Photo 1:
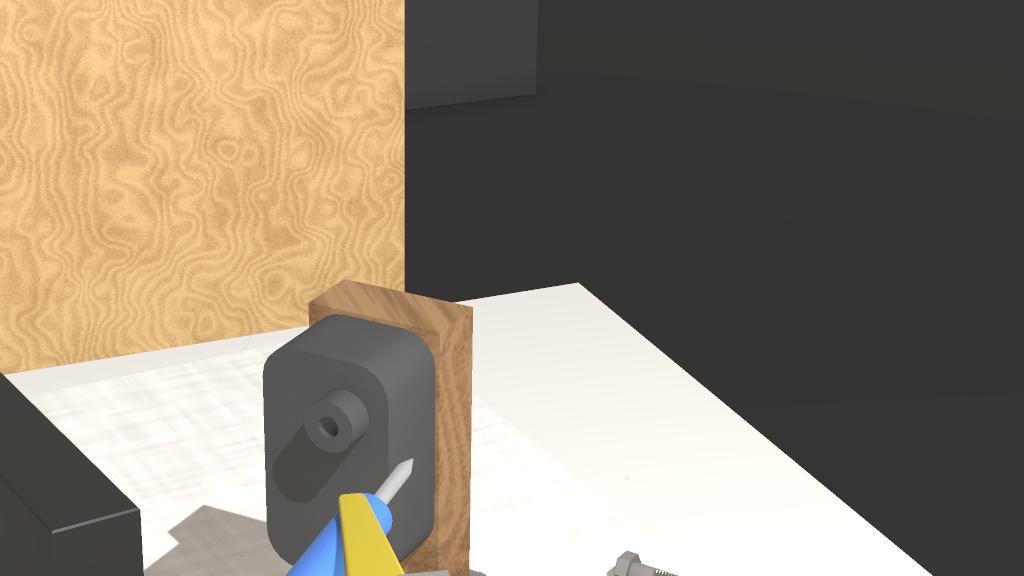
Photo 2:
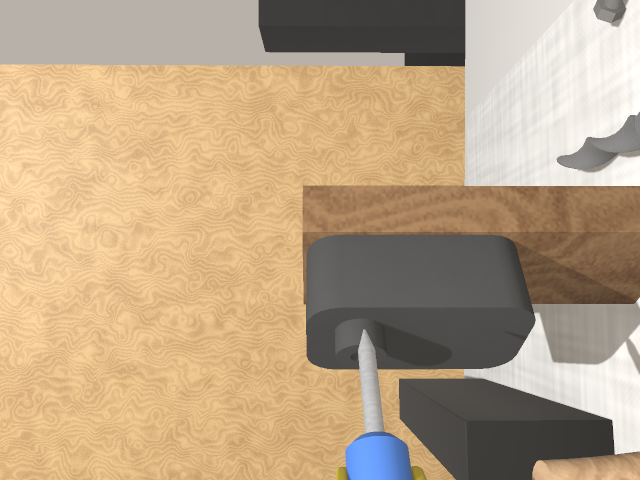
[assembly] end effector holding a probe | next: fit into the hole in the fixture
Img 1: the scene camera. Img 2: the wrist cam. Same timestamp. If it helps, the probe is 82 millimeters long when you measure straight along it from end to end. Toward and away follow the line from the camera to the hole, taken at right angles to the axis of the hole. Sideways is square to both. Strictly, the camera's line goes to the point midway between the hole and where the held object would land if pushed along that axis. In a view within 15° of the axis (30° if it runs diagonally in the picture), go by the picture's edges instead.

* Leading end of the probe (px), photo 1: (412, 459)
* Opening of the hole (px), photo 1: (328, 427)
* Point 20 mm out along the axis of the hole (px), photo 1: (287, 458)
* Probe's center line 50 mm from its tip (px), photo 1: (336, 555)
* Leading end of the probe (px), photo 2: (364, 330)
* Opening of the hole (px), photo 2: (361, 356)
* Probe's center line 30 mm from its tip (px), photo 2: (376, 449)
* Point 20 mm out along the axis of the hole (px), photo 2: (365, 425)
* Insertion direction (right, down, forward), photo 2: [-0.01, -0.79, 0.62]
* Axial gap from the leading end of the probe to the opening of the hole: 7.8 mm
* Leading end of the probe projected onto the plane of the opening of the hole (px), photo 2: (362, 302)
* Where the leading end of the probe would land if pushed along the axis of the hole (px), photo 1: (427, 446)
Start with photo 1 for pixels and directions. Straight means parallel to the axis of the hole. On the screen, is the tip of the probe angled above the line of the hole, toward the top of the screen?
Yes
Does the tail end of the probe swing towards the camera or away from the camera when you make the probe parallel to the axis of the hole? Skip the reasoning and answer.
Away
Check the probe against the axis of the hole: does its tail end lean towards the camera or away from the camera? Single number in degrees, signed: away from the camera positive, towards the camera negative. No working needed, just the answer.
-5.2
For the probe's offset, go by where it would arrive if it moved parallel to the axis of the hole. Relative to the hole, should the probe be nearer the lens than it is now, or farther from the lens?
Farther
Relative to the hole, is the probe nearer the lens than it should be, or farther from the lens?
Nearer
